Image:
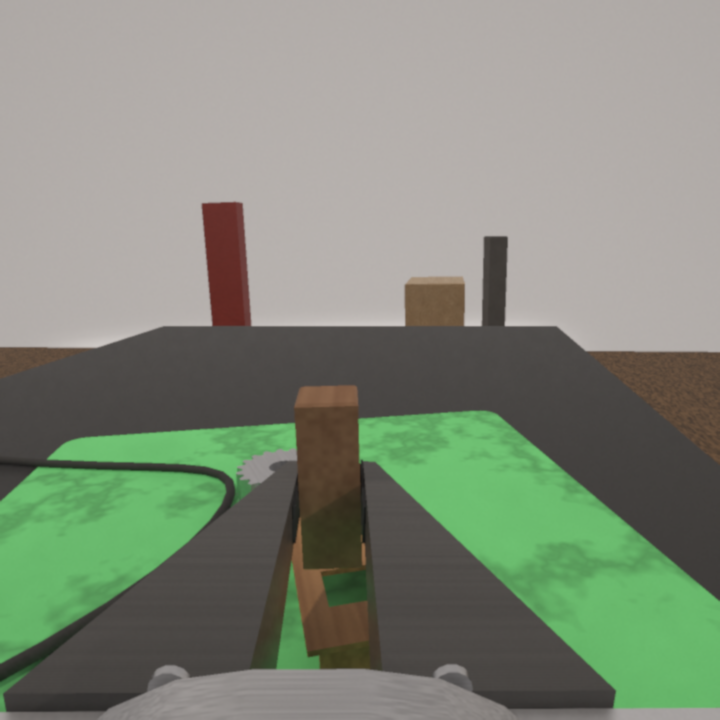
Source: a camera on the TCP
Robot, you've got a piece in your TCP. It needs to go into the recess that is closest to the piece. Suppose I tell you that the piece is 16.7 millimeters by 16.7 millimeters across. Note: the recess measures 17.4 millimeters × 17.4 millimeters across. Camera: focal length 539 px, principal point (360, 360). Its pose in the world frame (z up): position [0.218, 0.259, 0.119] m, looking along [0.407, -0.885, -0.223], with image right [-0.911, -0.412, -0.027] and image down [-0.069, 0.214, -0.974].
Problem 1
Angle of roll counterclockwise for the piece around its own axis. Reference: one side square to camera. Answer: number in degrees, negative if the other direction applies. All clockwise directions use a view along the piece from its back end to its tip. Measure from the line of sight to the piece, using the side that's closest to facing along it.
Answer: -2.7

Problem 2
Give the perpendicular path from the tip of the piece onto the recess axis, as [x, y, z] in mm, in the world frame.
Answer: [-3.9, -4.2, 0.0]

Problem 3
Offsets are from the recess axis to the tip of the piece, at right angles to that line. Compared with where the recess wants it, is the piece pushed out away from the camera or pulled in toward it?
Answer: Pulled in

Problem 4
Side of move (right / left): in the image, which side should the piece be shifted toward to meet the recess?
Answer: Right

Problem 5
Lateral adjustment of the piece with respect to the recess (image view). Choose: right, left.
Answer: Right

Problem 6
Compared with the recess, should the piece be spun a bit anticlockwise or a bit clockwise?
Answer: anticlockwise

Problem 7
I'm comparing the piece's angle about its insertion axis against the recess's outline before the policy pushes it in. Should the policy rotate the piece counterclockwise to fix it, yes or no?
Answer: Yes.

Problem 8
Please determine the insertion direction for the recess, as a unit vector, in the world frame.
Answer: [0.00, 0.00, -1.00]
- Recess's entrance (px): (352, 583)
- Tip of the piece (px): (333, 553)
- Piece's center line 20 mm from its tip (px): (331, 492)
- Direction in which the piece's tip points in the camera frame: [0.02, 0.97, 0.25]
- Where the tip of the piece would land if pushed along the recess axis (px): (335, 588)
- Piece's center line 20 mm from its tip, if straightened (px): (330, 491)
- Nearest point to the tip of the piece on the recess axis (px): (351, 548)
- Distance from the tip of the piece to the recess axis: 6 mm
